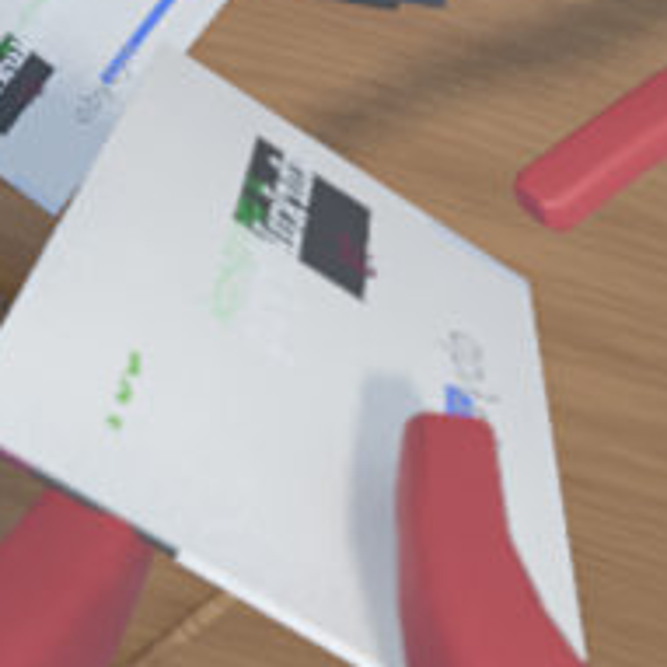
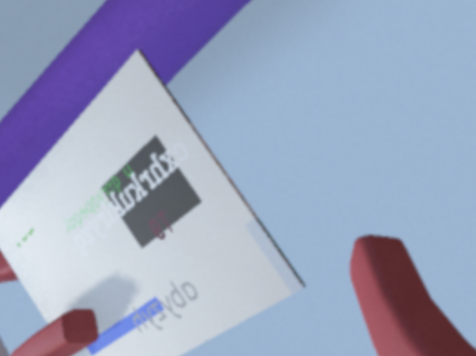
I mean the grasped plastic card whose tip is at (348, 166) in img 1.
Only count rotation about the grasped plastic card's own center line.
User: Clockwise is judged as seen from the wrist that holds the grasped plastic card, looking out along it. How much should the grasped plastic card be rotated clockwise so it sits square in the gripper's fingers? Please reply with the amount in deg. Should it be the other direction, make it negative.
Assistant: -27.7
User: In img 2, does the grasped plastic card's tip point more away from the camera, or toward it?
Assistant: toward
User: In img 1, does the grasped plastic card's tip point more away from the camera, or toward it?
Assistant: away
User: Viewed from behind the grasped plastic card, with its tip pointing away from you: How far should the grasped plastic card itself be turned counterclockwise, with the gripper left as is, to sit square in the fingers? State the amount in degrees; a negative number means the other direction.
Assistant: 27.7
